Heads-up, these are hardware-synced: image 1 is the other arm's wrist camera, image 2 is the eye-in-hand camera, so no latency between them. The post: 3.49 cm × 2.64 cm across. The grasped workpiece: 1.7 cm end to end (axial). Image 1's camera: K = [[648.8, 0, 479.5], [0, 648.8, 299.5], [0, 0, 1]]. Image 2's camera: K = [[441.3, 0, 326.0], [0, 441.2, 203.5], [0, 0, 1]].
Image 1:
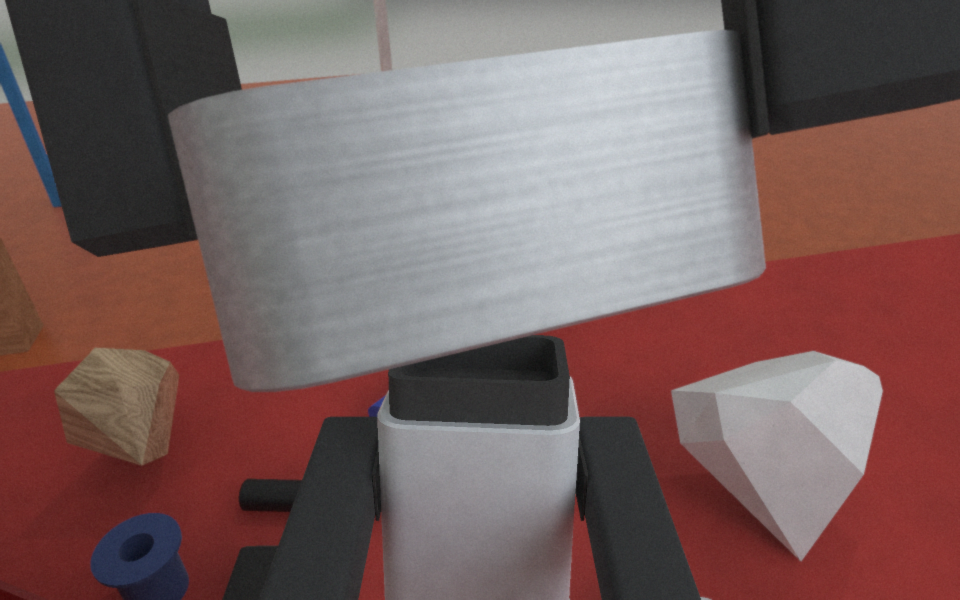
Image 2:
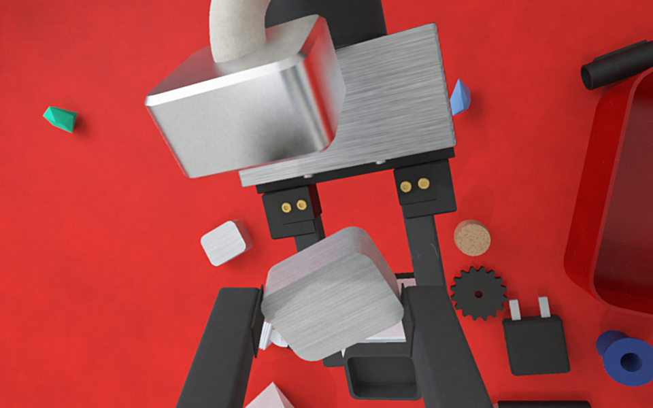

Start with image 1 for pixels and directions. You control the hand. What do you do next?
Swing the grasped workpiece's tail end 11° to the right and 8° nearer to the camera, pivoting on its leading end. Roll it 20° clockwise, as seen from its tail end. Shift the grasped workpiece 70.5 mm further from the camera. Then guide it straight on.
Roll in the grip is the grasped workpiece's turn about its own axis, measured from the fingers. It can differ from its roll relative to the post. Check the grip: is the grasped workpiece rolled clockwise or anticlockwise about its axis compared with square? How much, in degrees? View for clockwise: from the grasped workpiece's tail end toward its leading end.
31° anticlockwise
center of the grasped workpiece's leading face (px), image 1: (481, 304)
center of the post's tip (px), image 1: (481, 355)
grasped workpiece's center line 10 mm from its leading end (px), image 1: (461, 189)
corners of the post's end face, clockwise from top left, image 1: (407, 331), (562, 335), (571, 385), (384, 379)
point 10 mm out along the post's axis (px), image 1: (481, 309)
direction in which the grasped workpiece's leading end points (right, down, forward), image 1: [0.17, 0.97, 0.16]
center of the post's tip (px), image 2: (382, 377)
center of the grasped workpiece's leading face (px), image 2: (332, 279)
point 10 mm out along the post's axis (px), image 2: (379, 393)
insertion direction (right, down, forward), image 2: [0.22, -0.34, 0.92]
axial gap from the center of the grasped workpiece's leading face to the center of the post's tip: 33.3 mm
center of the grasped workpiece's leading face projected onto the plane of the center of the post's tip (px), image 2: (348, 240)
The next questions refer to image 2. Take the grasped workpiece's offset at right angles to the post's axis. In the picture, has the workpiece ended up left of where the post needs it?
Yes
